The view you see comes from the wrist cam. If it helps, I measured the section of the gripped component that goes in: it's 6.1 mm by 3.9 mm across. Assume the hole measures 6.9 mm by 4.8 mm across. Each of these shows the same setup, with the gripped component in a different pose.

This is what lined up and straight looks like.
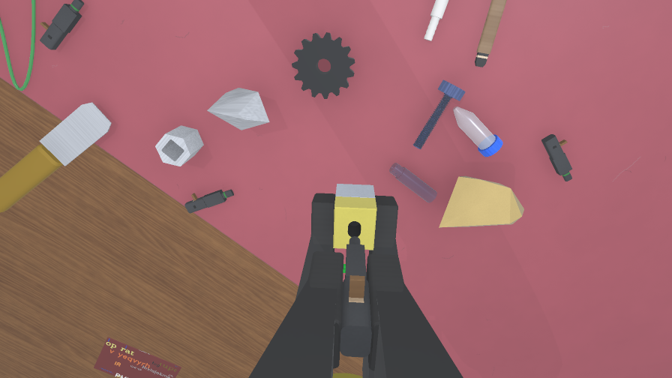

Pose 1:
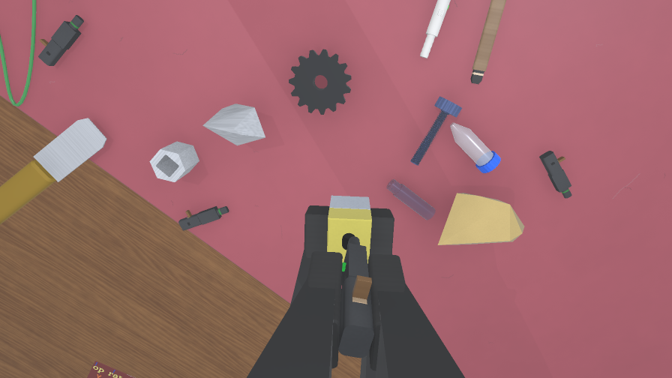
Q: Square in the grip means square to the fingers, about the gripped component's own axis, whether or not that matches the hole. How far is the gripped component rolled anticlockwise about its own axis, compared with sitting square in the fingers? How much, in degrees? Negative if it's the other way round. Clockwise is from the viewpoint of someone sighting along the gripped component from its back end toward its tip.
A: -10
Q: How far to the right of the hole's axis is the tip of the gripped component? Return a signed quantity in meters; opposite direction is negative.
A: 0.0017
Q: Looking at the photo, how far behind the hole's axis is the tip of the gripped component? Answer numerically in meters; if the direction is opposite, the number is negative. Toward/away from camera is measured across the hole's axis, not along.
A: -0.0013
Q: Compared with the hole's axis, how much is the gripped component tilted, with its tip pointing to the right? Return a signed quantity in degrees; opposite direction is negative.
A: 0
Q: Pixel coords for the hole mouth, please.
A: (348, 241)
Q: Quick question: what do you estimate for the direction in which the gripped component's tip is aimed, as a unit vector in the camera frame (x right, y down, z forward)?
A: [0.03, -0.39, 0.92]
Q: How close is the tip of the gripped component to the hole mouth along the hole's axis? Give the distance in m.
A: 0.0037 m
